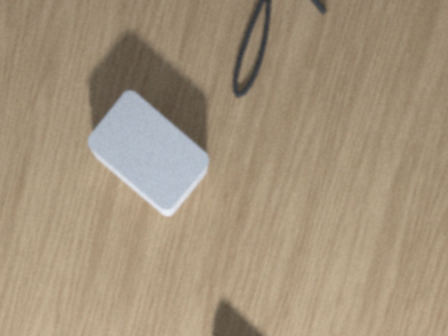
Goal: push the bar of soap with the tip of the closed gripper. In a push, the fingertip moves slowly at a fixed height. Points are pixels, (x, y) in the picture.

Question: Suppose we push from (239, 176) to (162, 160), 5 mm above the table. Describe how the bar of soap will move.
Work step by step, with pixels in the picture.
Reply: In the picture, it goes mostly left.
The center of mass is at (149, 156).
The push's line passes through the center of mass.
Pushing left, through the center of mass, slides it with almost no turn.
Answer: It slides along with almost no turn.
